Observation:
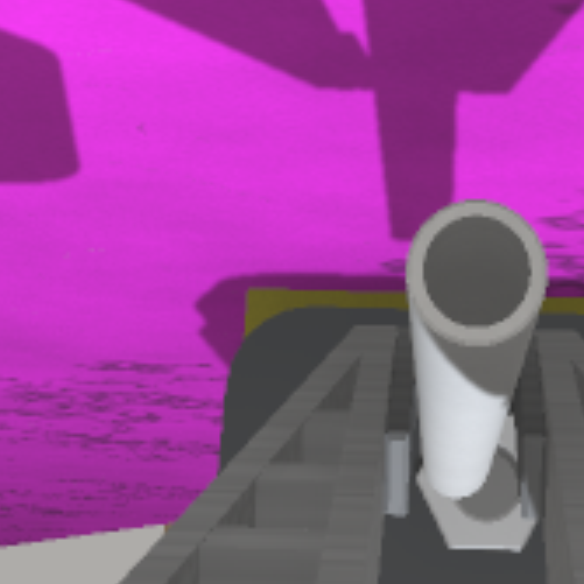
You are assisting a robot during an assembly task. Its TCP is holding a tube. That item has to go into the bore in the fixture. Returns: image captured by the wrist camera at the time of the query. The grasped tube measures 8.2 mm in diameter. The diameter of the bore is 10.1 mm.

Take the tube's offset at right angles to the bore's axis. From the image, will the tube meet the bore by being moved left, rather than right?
No

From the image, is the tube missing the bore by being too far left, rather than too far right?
Yes

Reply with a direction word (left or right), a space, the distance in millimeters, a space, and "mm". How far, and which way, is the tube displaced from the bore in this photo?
left 4.6 mm

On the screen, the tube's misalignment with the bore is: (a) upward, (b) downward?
(b) downward

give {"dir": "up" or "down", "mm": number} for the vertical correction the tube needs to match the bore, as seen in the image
{"dir": "up", "mm": 1.0}
